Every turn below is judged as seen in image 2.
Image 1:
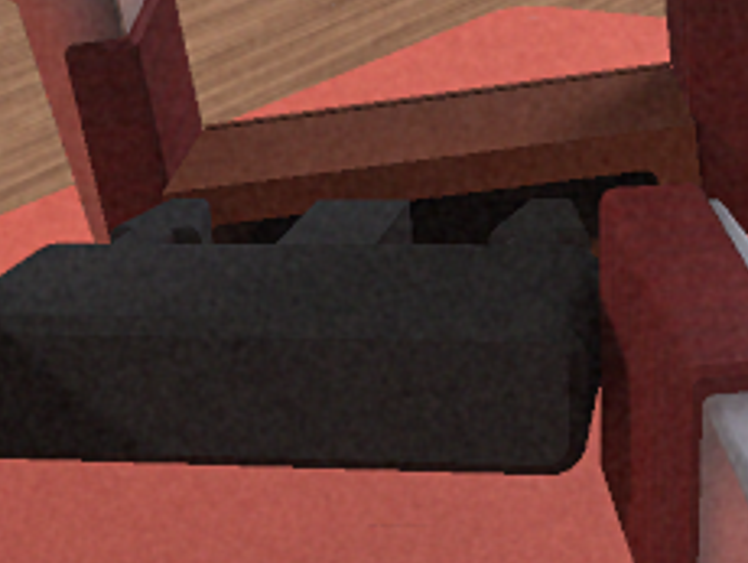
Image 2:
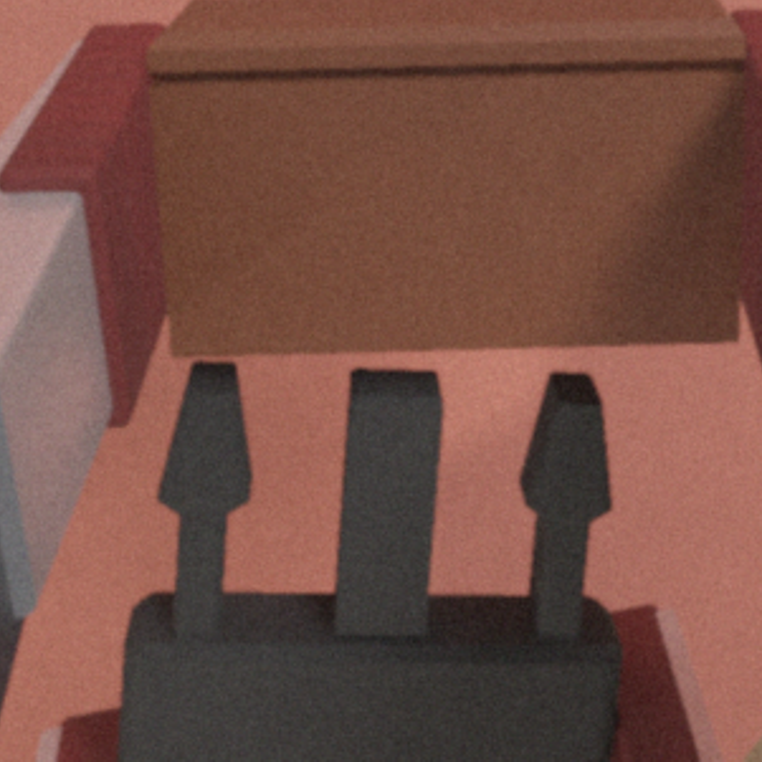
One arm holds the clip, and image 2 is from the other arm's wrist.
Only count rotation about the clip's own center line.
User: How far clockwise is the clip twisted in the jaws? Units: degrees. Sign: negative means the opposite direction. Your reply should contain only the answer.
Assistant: -1
